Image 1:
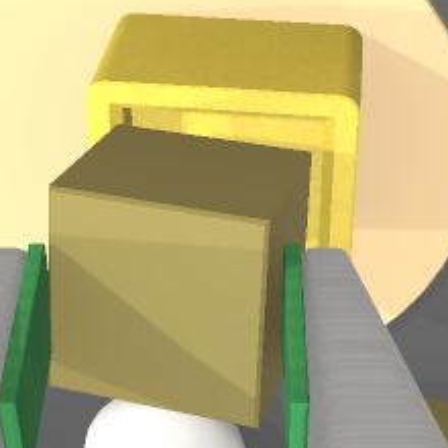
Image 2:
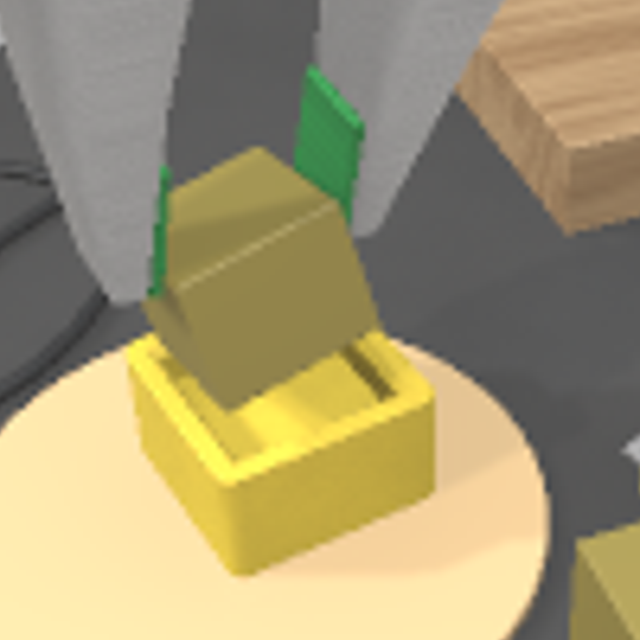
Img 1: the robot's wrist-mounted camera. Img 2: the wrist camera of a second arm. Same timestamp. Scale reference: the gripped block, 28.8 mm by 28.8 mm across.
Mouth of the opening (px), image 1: (221, 204)
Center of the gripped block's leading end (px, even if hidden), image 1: (209, 228)
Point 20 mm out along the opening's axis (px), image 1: (203, 289)
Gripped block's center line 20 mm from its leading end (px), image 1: (164, 291)
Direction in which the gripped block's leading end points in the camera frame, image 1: [0.27, -0.26, 0.93]
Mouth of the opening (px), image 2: (276, 369)
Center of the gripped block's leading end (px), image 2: (267, 336)
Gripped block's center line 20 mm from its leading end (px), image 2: (228, 237)
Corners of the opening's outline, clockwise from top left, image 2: (158, 351), (312, 291), (398, 387), (237, 454)
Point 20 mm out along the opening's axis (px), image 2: (267, 275)
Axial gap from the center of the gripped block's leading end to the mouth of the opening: 7.1 mm
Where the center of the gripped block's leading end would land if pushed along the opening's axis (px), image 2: (270, 368)
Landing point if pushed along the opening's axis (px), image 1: (216, 200)

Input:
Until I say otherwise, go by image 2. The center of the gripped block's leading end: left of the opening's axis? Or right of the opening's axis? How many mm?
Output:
Left, 0.9 mm

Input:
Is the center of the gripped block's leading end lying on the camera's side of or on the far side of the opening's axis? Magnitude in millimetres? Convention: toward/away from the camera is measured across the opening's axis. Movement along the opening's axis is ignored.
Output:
Far side, 0.2 mm

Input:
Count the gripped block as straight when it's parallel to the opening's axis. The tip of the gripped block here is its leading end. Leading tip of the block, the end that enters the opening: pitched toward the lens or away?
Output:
Toward the lens

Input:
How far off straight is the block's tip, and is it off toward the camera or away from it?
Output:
6.7°, toward the camera

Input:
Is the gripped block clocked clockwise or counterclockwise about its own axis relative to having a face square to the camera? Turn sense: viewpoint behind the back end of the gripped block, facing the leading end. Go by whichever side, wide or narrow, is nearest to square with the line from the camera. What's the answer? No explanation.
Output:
Counterclockwise

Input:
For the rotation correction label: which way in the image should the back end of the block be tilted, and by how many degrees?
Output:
Right, 13.4°

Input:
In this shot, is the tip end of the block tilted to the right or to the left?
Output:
It's tilted to the right.
